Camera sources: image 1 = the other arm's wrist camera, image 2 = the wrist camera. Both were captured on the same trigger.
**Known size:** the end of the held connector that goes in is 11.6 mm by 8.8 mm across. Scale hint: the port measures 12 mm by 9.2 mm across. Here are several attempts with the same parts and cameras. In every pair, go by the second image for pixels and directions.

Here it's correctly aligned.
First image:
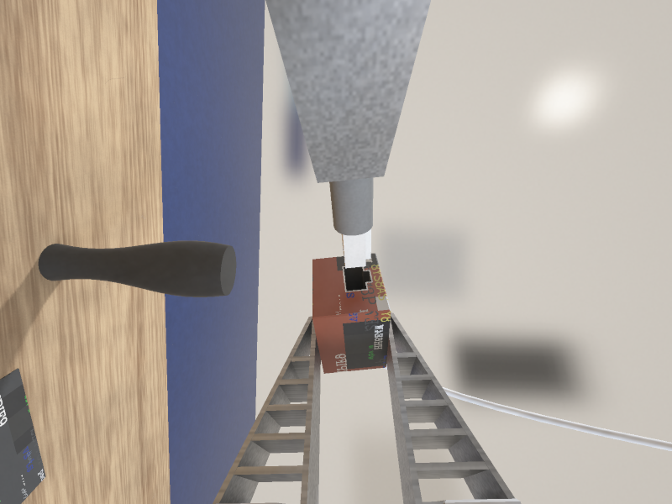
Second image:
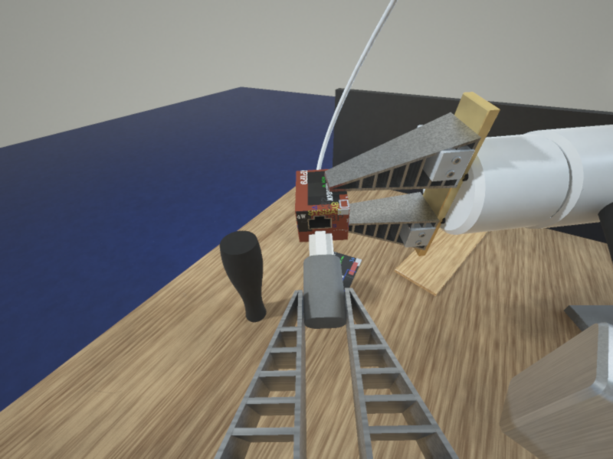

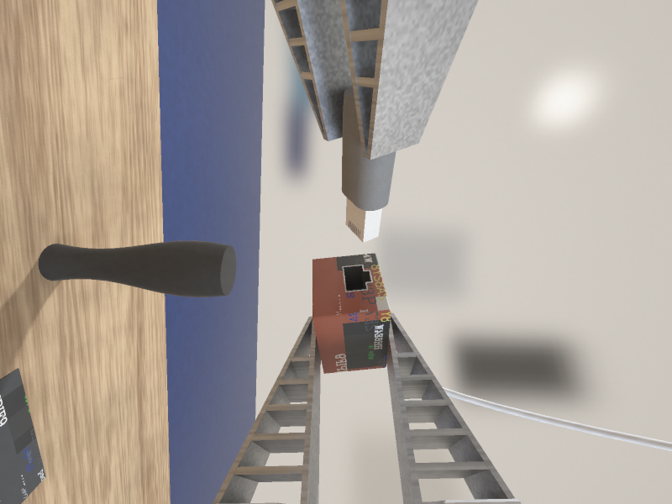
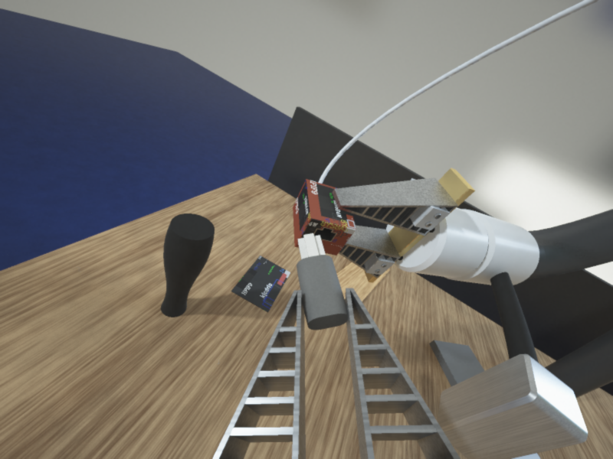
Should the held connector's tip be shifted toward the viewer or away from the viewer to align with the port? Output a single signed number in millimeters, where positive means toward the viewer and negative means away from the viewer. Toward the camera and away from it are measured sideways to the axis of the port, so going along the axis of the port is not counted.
-9.7

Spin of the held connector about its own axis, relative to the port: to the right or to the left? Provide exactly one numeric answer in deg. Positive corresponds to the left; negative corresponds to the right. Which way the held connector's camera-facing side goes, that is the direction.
26

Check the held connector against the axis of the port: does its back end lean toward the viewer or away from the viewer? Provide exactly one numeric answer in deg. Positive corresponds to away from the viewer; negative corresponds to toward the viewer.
-1
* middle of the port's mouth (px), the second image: (324, 235)
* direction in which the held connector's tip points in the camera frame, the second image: [-0.16, -0.69, 0.71]

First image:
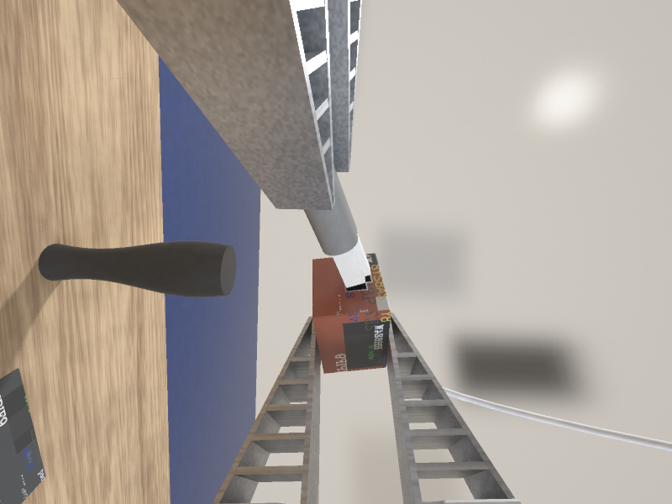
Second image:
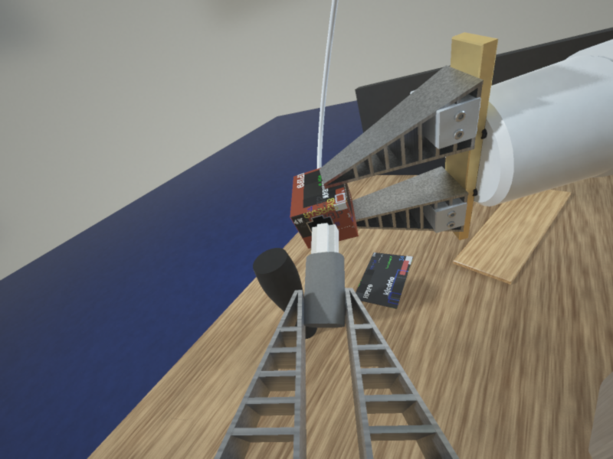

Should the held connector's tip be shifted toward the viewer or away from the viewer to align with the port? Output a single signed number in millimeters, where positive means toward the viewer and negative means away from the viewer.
-0.7

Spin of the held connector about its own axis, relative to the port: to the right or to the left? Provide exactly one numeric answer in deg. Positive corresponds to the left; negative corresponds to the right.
-2

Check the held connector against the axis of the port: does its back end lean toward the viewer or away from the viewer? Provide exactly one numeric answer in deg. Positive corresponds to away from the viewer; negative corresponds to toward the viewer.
17
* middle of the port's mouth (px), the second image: (320, 224)
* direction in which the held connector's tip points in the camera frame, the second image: [0.05, -0.88, 0.47]
